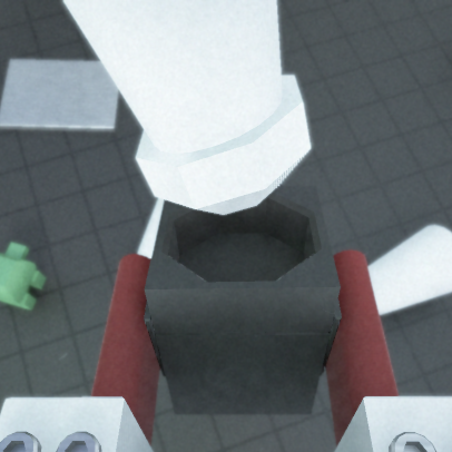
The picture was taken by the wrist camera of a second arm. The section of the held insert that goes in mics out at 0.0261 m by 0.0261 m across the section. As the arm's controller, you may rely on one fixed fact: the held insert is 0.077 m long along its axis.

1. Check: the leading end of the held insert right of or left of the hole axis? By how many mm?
0 mm

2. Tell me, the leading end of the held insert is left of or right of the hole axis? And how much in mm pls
0 mm

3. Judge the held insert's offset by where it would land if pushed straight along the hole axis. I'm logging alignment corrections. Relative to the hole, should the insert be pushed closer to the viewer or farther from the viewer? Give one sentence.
It should be pushed closer to the viewer.

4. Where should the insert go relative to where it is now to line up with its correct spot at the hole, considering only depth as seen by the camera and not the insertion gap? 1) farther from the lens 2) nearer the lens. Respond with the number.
2

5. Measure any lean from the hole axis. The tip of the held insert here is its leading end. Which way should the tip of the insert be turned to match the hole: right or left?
Left

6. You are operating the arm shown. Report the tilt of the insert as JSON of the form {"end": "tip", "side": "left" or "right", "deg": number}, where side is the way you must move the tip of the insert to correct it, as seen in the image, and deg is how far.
{"end": "tip", "side": "left", "deg": 15.8}

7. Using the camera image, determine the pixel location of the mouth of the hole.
(240, 230)

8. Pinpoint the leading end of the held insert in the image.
(239, 188)

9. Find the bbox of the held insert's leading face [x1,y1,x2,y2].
[202, 165, 278, 213]

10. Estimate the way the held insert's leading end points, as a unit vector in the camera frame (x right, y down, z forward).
[0.31, 0.63, 0.71]

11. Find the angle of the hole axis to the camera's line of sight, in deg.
55.3

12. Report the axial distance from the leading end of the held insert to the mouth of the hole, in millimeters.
7

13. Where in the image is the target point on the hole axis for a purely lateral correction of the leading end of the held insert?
(240, 194)

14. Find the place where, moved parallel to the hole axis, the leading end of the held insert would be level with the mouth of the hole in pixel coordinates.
(239, 224)

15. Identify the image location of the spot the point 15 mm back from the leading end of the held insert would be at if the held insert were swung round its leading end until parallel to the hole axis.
(238, 97)
